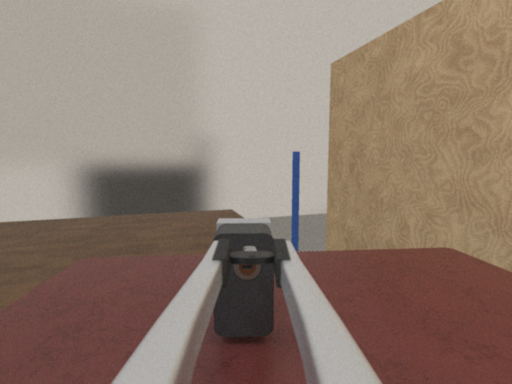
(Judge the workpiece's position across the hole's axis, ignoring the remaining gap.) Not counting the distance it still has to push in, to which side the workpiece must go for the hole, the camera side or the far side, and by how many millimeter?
To the far side, 26 mm.
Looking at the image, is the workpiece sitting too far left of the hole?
No
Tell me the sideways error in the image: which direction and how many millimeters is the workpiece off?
Right, 1 mm
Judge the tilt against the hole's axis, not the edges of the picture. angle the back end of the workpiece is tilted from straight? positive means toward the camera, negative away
+10°
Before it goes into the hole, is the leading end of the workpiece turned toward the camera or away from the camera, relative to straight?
away
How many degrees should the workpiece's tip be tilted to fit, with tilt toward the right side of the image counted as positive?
2°
